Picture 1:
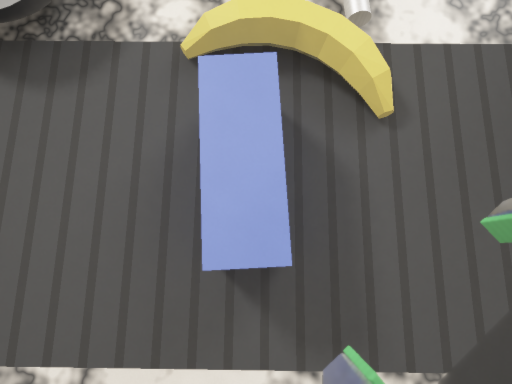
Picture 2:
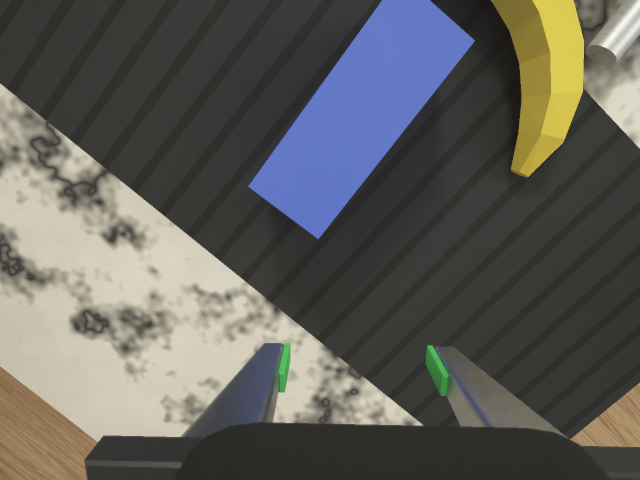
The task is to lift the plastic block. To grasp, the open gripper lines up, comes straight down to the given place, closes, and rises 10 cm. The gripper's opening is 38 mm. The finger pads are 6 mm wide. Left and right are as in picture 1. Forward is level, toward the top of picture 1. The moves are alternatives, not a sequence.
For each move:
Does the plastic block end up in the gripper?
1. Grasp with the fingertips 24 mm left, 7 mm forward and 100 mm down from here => No
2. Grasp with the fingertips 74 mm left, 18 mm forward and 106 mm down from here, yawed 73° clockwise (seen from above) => No
